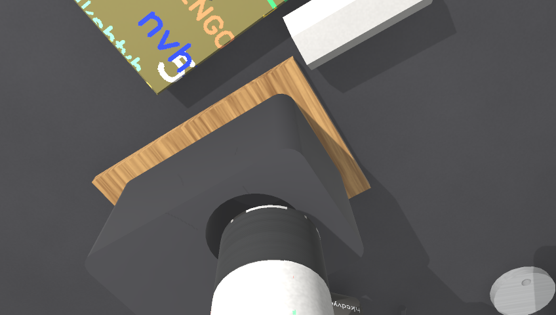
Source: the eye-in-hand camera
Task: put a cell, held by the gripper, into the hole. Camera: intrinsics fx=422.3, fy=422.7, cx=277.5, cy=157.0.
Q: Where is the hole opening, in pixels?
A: [255, 235]
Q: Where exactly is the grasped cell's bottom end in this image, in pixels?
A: [270, 245]
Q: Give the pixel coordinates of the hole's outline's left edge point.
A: [205, 235]
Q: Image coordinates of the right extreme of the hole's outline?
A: [305, 235]
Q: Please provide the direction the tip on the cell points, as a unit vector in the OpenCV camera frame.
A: [-0.03, -0.48, 0.88]
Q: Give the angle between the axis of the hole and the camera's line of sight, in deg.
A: 39°
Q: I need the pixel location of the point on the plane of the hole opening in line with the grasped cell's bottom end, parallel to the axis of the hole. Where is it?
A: [270, 236]
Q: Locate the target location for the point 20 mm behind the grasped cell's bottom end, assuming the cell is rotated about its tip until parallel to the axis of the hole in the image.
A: [272, 305]
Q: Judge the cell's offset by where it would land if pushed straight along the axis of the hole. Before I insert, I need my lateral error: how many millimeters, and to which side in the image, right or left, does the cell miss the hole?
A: 3.9 mm, right
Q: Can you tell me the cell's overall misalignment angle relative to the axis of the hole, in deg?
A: 0°
